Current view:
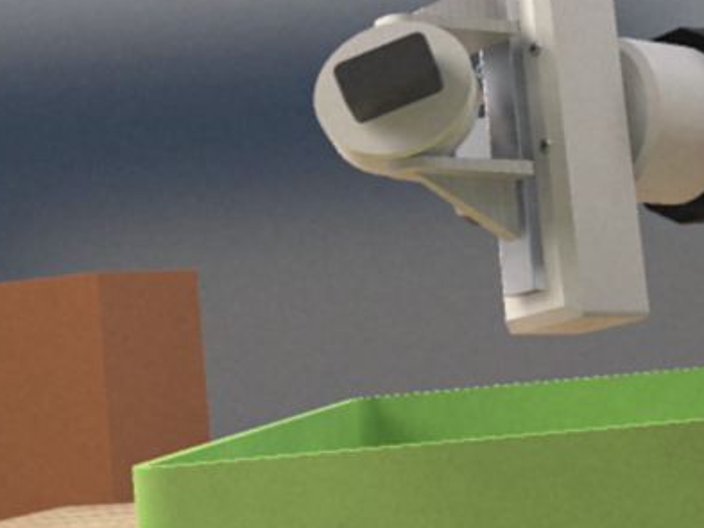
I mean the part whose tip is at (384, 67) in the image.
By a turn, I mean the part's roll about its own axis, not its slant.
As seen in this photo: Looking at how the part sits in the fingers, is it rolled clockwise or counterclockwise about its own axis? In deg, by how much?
counterclockwise, 17°
